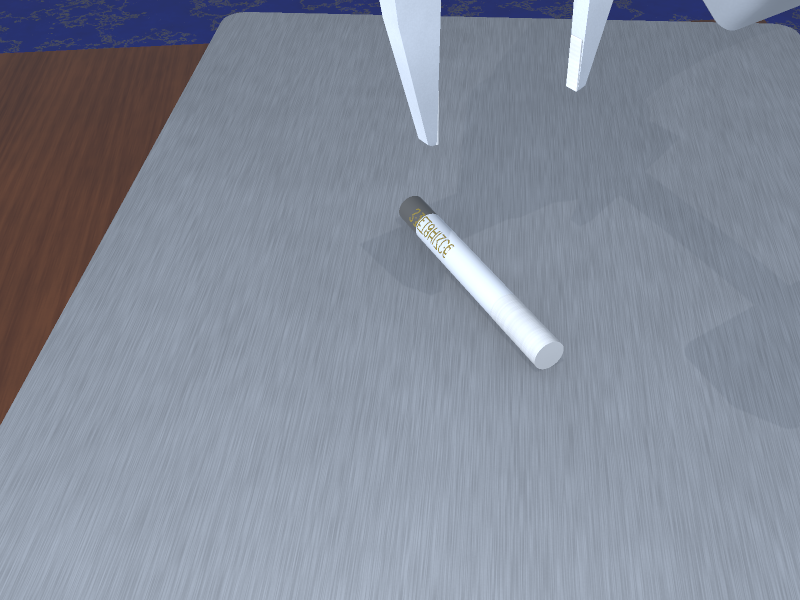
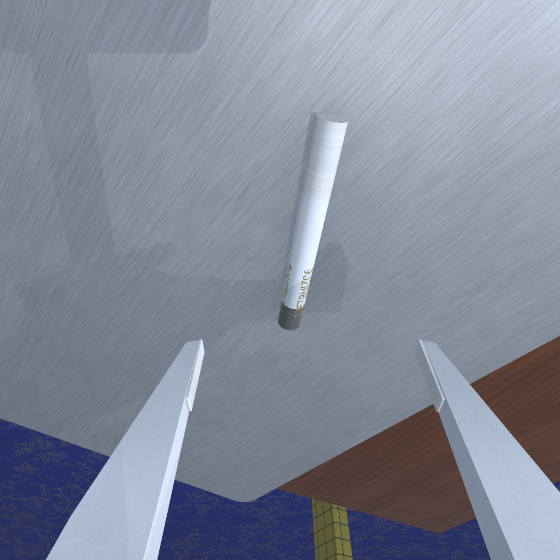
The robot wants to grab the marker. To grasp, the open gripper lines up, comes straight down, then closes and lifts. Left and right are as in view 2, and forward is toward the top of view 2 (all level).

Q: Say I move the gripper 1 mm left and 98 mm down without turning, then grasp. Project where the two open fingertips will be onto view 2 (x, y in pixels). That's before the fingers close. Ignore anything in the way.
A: (230, 220) and (366, 220)

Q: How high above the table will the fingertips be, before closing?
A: 8 mm

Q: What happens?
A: It's held firmly, and lifts cleanly.

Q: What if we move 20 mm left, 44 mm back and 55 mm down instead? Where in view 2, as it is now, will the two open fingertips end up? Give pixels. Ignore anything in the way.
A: (194, 325) and (336, 325)

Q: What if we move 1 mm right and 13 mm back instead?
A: (210, 368) and (412, 368)

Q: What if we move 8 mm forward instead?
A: (200, 331) and (420, 331)

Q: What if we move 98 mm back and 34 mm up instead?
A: (217, 544) and (390, 545)

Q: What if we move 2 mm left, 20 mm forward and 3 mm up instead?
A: (189, 310) and (426, 310)

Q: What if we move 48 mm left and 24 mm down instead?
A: (101, 303) and (288, 303)

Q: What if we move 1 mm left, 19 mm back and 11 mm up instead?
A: (203, 401) and (412, 402)
